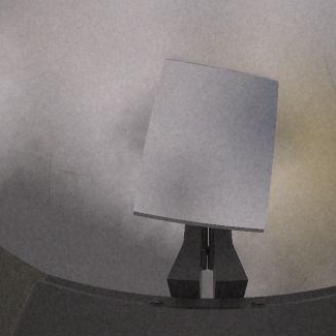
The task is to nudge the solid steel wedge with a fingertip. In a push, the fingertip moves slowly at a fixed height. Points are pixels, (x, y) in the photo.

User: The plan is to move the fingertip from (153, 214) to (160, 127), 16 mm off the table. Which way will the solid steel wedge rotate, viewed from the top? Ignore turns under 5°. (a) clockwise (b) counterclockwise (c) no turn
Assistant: a
